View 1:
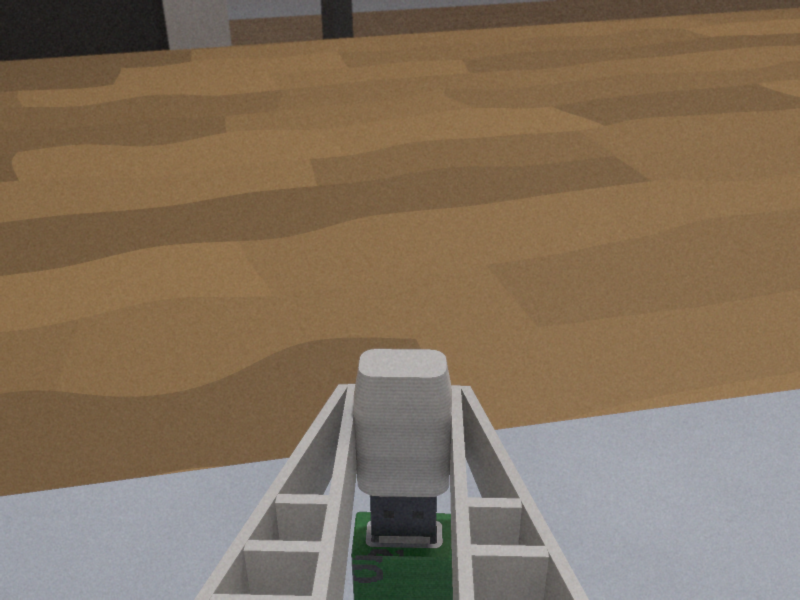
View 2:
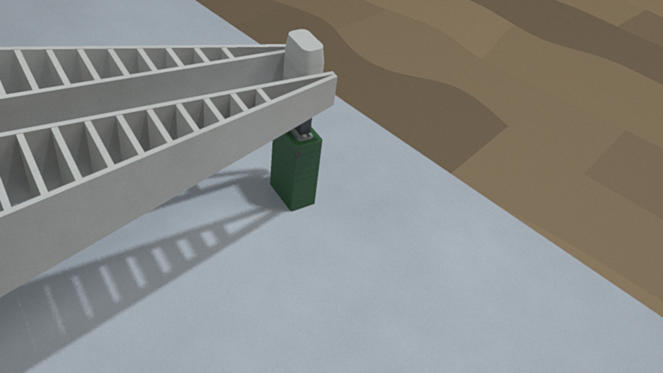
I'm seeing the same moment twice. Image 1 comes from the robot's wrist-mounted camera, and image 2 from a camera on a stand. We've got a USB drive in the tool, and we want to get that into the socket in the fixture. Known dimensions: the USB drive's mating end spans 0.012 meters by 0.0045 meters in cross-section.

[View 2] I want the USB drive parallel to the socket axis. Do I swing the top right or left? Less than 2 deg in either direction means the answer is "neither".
neither
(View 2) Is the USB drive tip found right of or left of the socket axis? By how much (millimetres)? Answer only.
0.1 mm left
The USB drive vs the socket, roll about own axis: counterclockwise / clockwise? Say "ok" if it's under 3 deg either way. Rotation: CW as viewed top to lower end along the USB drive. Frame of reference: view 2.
ok
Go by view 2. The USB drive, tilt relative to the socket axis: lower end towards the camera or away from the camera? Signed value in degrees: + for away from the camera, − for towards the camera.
0
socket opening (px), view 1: x=404, y=533
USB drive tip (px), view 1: x=403, y=528
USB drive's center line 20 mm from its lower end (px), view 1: x=403, y=445
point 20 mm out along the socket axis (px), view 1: x=403, y=451
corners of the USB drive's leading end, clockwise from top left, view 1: x=372, y=518, x=436, y=519, x=436, y=537, x=371, y=536
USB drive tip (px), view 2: x=298, y=125
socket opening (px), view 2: x=297, y=128
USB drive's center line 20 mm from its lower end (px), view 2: x=301, y=81
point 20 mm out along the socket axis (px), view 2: x=301, y=85
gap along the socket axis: 1.5 mm
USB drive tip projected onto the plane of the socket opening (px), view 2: x=297, y=128
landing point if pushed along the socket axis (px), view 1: x=403, y=533
